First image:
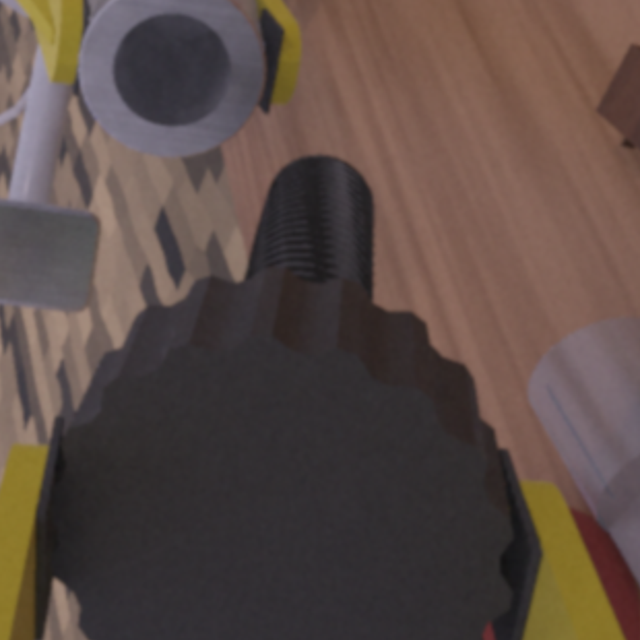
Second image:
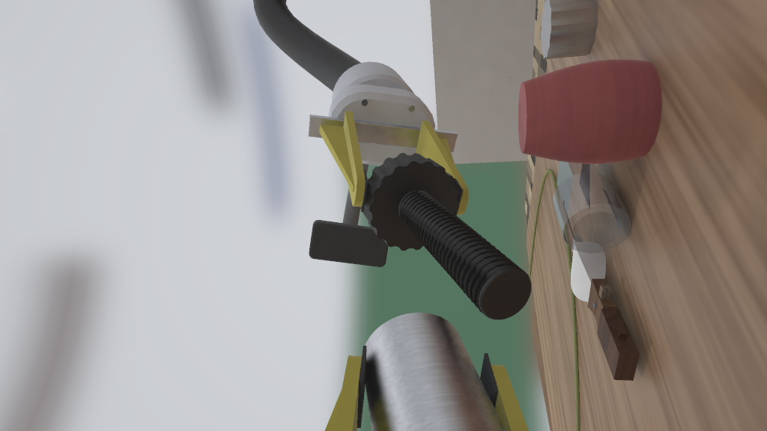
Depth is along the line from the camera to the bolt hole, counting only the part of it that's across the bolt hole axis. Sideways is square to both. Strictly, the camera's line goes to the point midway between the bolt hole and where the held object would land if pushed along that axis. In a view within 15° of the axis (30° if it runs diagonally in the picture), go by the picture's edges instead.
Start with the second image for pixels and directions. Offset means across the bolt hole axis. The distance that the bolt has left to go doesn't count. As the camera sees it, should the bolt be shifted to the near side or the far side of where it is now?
the far side
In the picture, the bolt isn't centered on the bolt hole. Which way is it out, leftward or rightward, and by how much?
Rightward, 36.3 mm
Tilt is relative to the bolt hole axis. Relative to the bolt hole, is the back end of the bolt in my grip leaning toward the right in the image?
No
